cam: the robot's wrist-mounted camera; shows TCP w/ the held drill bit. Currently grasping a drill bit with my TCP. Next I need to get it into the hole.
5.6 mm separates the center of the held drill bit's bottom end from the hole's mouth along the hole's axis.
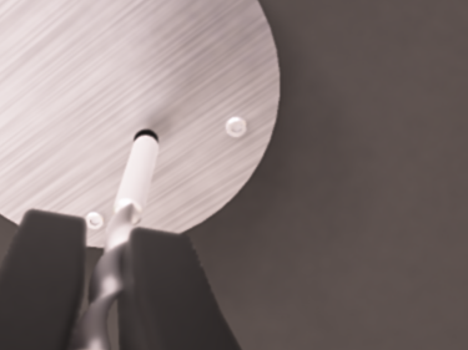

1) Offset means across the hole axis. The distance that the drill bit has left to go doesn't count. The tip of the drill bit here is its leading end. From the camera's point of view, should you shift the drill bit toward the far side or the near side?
The far side
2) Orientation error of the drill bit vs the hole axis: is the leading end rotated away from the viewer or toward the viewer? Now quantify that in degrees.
0°
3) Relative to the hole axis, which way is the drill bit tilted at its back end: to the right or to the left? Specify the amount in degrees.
left, 3°
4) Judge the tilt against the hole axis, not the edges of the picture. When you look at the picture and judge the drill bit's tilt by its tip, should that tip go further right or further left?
The tip should go further left.
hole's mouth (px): [146, 140]
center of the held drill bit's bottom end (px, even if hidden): [146, 146]
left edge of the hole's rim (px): [133, 138]
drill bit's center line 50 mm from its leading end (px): [106, 287]
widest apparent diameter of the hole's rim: 25 px
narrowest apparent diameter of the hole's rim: 23 px
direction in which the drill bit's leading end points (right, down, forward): [0.17, -0.40, 0.90]
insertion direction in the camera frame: [0.12, -0.40, 0.91]
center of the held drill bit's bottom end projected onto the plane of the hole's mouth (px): [147, 135]
